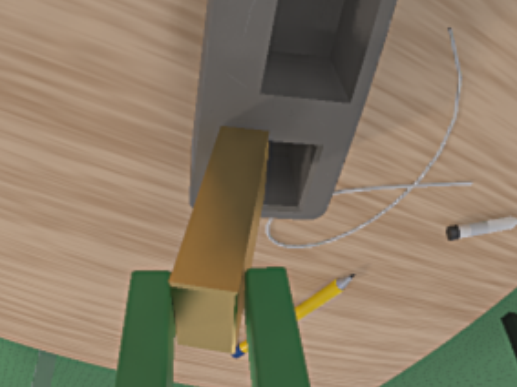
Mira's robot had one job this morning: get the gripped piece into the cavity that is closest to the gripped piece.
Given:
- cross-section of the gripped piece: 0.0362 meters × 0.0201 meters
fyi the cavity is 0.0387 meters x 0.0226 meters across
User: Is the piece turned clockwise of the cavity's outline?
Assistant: No.
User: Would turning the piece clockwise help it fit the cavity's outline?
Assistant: Yes.
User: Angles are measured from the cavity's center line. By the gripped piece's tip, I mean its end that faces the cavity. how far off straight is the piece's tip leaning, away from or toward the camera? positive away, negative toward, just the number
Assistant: +3°
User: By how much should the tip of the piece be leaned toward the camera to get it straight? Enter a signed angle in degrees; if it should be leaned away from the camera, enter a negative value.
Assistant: 3°
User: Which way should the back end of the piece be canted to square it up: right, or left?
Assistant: It should be canted right.
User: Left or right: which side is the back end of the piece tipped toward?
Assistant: Left
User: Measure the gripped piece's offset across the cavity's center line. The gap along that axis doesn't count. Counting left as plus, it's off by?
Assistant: 17.0 mm
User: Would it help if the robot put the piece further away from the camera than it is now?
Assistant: Yes
